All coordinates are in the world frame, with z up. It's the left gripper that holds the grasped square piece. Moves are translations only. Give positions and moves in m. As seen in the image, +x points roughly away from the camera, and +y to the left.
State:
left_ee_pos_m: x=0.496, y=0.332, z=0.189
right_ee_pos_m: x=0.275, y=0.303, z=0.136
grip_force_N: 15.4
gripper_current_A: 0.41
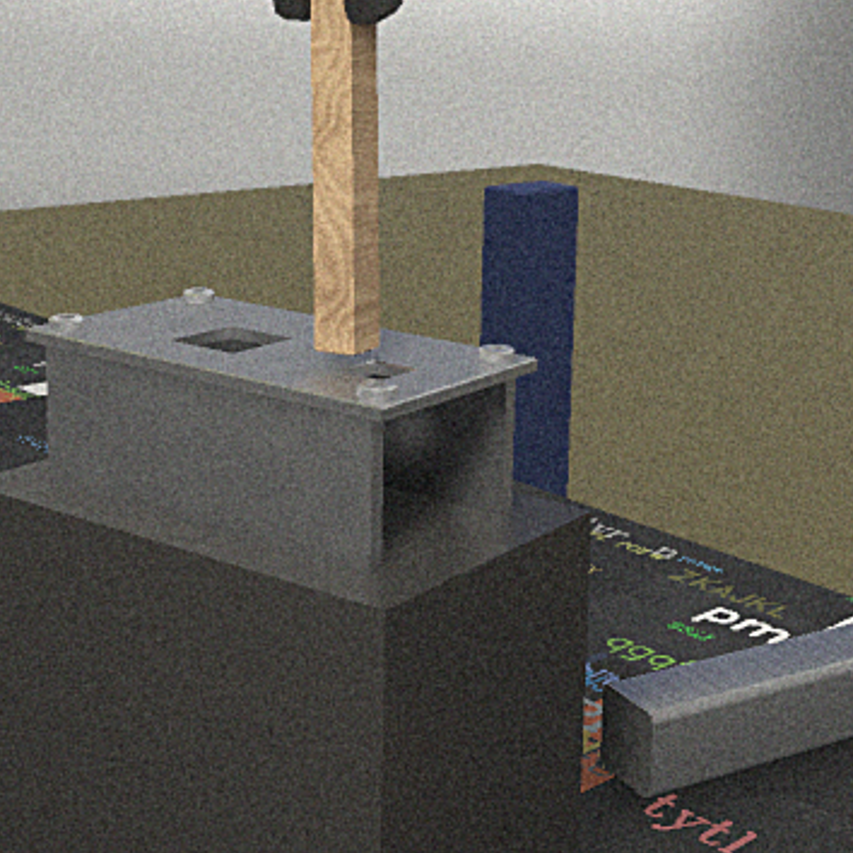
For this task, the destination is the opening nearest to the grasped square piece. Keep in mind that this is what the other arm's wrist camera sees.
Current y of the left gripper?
0.332 m

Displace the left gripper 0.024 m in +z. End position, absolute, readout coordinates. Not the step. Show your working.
Now at x=0.496, y=0.332, z=0.189
Move by x=0.000, y=0.000, z=0.024
x: 0.496 + 0.000 = 0.496
y: 0.332 + 0.000 = 0.332
z: 0.189 + 0.024 = 0.213
Answer: x=0.496, y=0.332, z=0.213

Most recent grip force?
15.4 N
